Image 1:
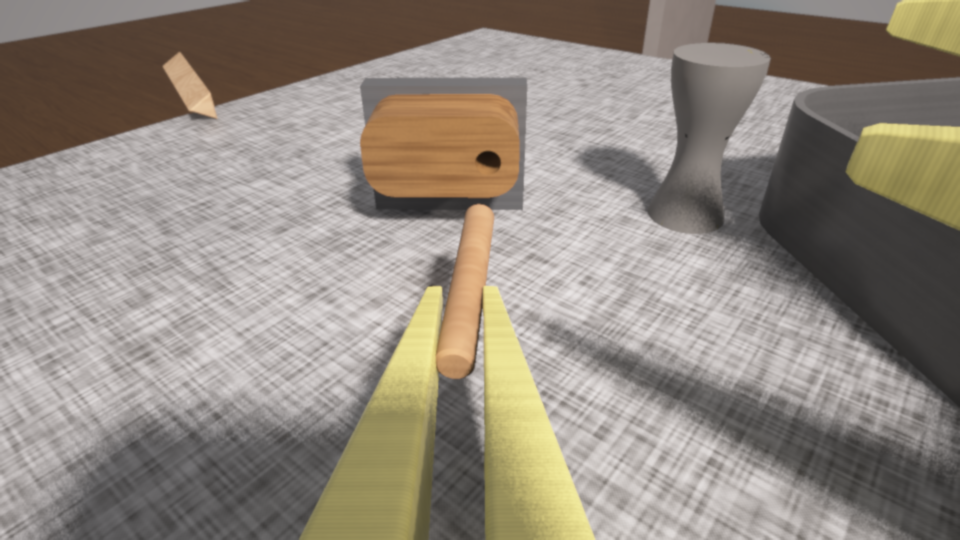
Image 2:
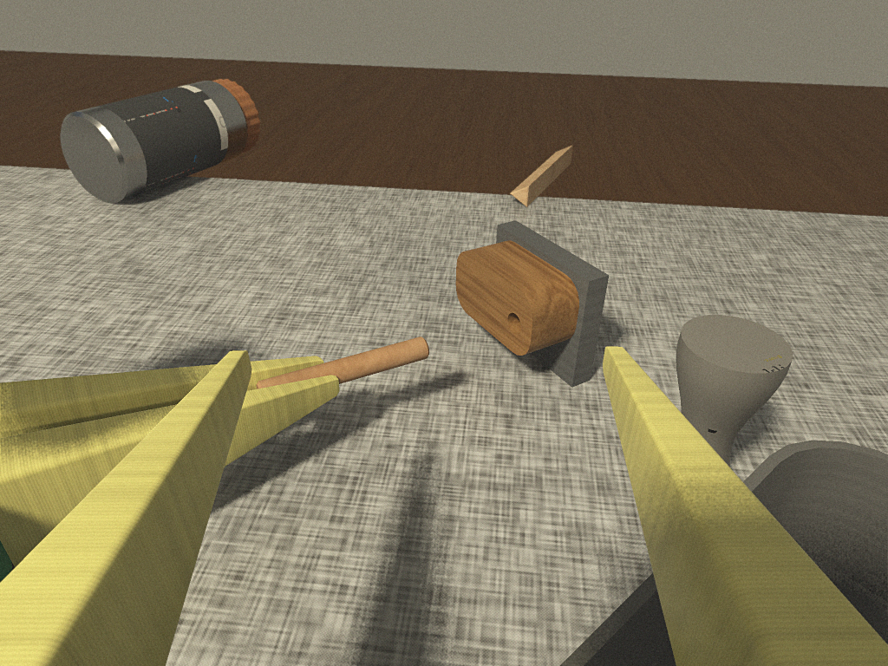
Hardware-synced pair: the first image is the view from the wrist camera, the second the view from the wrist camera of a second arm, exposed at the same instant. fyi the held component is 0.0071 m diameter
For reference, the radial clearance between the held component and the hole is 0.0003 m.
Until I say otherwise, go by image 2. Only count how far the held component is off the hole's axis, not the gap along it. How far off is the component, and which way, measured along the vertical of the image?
1.6 mm toward the top
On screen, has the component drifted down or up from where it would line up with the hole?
Up
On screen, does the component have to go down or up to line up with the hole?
Down
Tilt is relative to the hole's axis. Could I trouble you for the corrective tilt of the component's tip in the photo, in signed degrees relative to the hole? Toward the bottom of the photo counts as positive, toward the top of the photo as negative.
-2°
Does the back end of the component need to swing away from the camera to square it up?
No
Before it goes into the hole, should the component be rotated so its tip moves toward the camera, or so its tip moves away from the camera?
It should be rotated so its tip moves away from the camera.
